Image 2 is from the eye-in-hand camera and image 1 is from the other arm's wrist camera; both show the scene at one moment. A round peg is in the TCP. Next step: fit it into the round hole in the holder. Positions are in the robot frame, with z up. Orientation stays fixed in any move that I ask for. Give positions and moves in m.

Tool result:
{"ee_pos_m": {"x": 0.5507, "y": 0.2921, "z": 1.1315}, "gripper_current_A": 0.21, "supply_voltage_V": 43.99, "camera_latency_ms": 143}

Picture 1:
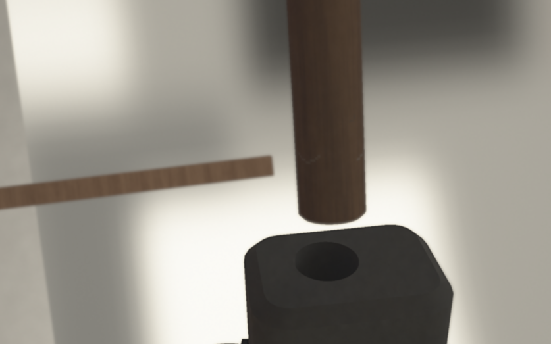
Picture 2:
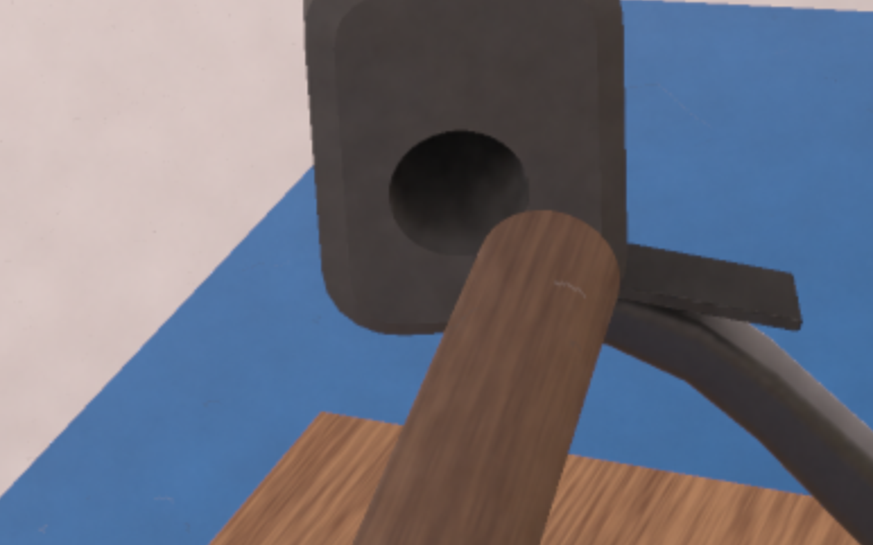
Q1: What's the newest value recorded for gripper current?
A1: 0.21 A
